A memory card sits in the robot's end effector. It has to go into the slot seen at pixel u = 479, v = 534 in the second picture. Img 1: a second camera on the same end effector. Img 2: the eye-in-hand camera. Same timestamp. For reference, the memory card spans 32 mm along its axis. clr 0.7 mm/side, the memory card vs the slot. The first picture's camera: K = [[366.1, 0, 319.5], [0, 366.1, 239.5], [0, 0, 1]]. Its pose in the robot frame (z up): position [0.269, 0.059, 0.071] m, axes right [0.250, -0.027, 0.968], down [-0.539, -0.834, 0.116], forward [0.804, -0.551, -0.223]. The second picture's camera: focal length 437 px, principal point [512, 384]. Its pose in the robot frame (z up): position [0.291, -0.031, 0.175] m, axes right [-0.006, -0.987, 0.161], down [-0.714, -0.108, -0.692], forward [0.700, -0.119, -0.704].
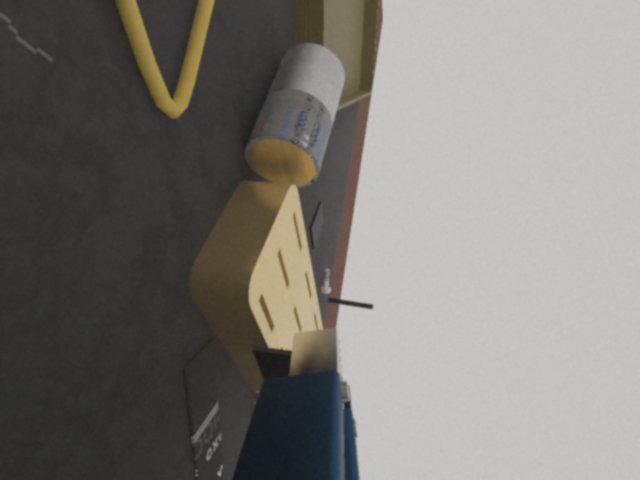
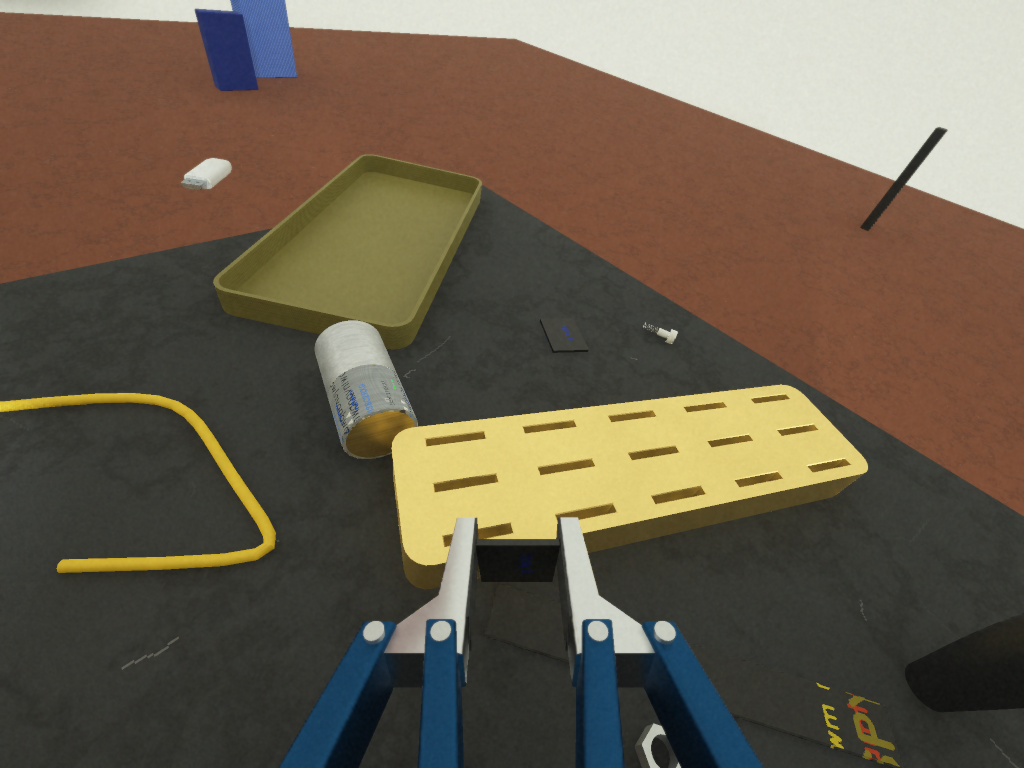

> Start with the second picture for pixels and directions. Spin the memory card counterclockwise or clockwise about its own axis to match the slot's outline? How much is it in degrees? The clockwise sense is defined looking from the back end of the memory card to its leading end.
16° counterclockwise
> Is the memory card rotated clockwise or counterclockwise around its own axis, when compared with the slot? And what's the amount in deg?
16° clockwise
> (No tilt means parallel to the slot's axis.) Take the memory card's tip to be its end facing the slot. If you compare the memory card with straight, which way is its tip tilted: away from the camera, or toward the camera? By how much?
Away from the camera, 6 degrees
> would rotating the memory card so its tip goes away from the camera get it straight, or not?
no
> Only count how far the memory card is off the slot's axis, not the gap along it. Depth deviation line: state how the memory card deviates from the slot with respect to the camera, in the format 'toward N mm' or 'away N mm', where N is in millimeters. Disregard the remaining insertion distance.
toward 11.2 mm
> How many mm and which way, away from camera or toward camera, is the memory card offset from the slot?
11.2 mm toward the camera.
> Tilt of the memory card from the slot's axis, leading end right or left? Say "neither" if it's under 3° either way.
Right
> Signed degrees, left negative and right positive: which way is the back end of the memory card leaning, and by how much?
-8°
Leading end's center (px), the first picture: [261, 369]
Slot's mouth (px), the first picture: [267, 313]
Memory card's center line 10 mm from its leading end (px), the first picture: [285, 373]
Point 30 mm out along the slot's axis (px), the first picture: [342, 326]
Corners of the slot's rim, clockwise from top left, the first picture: [262, 292], [275, 325], [272, 333], [259, 300]
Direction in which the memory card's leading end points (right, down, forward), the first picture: [-0.94, -0.01, 0.35]
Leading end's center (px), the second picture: [516, 578]
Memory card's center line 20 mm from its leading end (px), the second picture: [517, 557]
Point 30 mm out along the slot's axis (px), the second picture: [489, 491]
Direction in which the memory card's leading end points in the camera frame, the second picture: [0.00, 0.66, 0.75]
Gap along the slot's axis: 2.1 mm
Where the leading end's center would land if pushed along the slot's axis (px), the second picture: [515, 581]
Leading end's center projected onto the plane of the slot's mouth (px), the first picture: [256, 368]
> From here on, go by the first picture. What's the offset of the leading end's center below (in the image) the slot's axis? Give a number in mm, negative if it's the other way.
20.7
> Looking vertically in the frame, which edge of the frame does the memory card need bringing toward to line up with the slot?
The top edge
